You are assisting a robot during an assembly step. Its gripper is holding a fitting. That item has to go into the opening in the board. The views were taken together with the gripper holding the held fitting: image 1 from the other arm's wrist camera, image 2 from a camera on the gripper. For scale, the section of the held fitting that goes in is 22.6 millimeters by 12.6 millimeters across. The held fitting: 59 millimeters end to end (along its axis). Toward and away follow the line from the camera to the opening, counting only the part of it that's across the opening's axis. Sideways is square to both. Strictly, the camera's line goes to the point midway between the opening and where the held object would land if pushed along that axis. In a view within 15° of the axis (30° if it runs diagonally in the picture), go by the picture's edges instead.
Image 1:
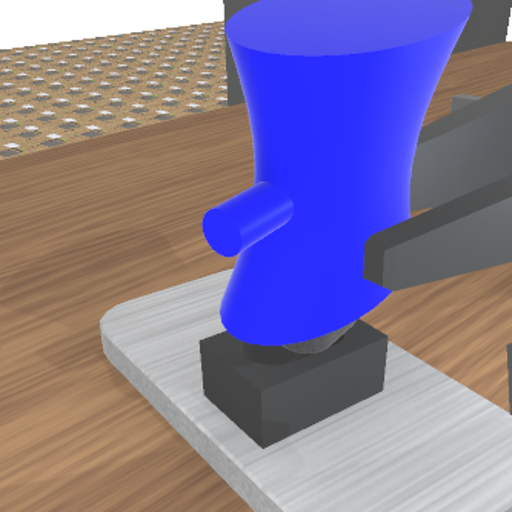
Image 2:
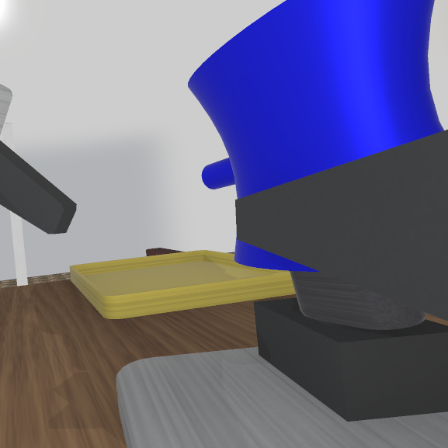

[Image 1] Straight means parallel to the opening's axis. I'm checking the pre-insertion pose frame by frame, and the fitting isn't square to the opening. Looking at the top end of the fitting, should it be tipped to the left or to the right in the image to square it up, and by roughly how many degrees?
To the left, about 5°
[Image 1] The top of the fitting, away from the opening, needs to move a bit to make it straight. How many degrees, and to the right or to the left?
5° to the left
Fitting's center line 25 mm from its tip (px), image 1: (332, 215)
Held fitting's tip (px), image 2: (357, 314)
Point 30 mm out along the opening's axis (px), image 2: (324, 176)
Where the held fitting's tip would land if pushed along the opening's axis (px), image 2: (358, 320)
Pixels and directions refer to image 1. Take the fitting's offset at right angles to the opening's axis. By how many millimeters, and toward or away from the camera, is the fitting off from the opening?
3.7 mm away from the camera.
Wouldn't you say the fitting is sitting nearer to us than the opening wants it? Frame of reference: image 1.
No
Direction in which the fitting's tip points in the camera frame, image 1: [-0.08, 0.74, 0.67]
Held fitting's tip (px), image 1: (316, 323)
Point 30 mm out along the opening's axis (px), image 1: (295, 195)
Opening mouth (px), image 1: (294, 338)
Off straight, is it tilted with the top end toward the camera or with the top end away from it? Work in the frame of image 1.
Top toward
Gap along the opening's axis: 1.4 mm
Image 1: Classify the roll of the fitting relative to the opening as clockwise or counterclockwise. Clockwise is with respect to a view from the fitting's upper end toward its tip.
Counterclockwise
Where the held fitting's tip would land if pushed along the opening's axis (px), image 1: (316, 329)
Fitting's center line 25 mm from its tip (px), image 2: (325, 194)
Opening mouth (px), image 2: (338, 313)
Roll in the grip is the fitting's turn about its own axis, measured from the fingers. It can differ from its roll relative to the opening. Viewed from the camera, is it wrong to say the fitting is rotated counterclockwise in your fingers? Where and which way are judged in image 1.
No
